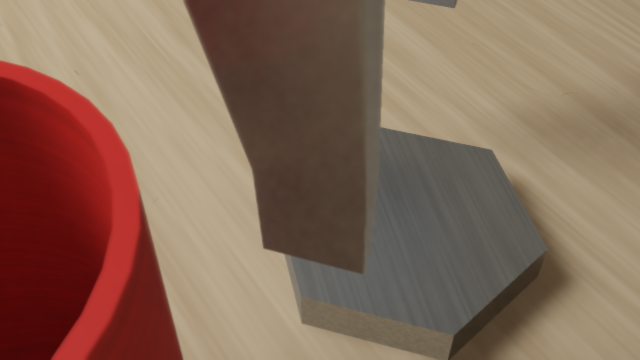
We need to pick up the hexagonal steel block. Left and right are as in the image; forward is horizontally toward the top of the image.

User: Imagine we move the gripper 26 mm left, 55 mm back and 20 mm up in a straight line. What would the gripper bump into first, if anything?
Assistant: The mug
